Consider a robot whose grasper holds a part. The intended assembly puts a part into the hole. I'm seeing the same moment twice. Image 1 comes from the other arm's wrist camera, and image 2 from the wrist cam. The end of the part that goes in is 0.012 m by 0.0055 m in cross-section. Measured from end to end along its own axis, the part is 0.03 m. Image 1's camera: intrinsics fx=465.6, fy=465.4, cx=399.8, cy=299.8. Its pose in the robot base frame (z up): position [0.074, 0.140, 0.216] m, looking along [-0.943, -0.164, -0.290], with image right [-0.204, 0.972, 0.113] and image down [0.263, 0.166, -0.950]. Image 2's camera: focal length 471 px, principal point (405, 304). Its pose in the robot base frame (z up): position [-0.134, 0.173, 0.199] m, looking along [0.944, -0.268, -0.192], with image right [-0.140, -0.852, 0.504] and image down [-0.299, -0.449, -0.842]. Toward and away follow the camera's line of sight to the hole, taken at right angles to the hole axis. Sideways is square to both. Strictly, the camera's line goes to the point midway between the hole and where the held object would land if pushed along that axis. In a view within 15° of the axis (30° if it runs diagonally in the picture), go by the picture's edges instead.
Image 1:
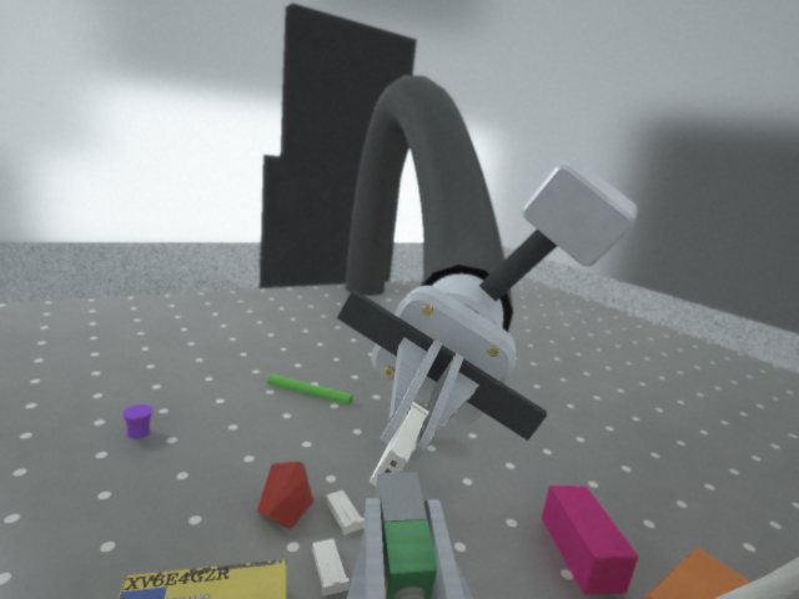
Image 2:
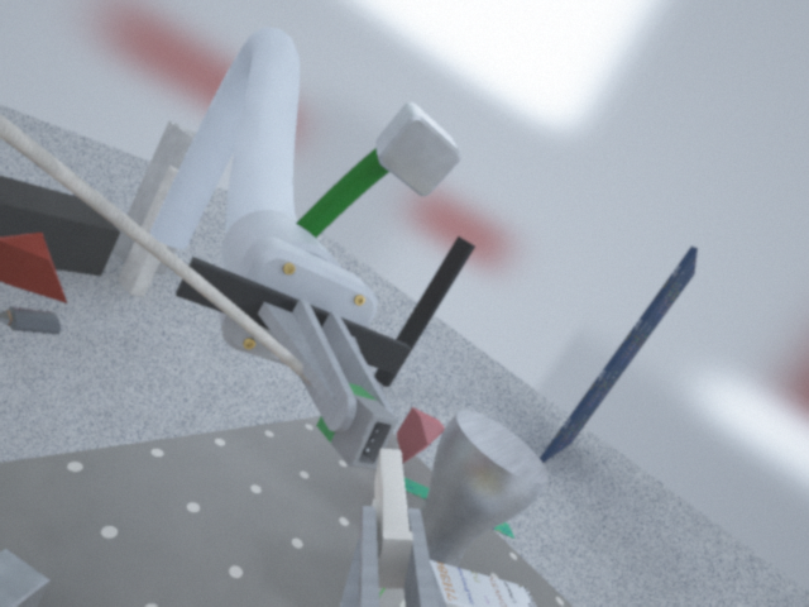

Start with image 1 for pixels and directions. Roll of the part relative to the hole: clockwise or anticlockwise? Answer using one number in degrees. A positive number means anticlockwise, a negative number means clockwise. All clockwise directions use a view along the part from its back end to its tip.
22
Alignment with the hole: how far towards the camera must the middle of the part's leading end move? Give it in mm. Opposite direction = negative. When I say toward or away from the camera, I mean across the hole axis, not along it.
2.2
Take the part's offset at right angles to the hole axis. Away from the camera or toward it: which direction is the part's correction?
Toward the camera.
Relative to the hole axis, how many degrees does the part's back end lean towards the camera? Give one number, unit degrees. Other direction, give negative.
-21
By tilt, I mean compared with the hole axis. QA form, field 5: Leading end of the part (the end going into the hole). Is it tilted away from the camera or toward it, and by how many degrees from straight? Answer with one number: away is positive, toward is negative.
-21°
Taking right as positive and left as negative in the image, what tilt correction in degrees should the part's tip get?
19°
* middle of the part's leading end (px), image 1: (388, 472)
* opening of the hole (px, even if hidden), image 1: (393, 494)
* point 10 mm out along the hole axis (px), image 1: (388, 461)
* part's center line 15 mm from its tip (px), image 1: (400, 444)
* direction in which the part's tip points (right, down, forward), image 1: [-0.22, 0.19, -0.96]
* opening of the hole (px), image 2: (375, 443)
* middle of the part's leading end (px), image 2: (387, 467)
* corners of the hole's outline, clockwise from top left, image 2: (376, 421), (392, 425), (373, 464), (357, 462)
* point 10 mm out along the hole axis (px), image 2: (393, 462)
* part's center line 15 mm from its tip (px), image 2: (390, 510)
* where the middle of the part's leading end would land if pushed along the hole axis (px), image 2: (371, 450)
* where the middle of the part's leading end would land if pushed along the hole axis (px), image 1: (392, 500)
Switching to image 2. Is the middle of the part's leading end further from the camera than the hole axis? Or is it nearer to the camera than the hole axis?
further
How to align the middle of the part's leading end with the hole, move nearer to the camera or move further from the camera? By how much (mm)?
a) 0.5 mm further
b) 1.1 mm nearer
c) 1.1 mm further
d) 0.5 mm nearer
b
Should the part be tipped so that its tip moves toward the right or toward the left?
Its tip should move toward the left.
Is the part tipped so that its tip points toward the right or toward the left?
Its tip points toward the right.
